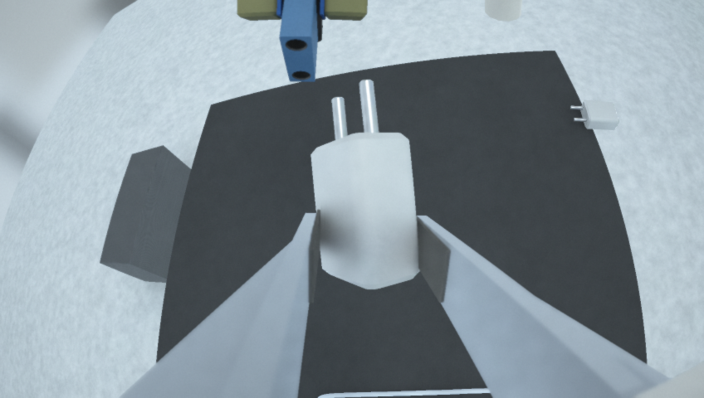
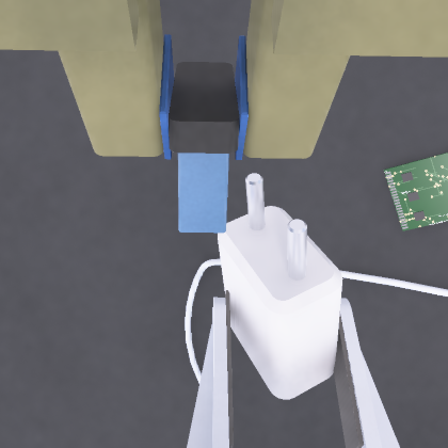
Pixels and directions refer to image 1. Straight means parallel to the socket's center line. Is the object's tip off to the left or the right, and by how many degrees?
The left, 7°
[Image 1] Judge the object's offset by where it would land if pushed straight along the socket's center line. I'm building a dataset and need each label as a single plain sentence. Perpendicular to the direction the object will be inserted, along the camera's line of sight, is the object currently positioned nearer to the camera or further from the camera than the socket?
It is positioned further from the camera.
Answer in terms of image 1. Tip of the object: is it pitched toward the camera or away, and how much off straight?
Toward, 9°
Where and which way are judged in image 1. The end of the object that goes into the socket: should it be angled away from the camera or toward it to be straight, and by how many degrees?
Away from the camera, 9°
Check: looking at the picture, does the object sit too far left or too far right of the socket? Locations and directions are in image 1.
Too far right
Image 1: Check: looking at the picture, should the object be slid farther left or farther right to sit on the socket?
Farther left
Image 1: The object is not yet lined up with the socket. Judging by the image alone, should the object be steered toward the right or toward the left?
Toward the left
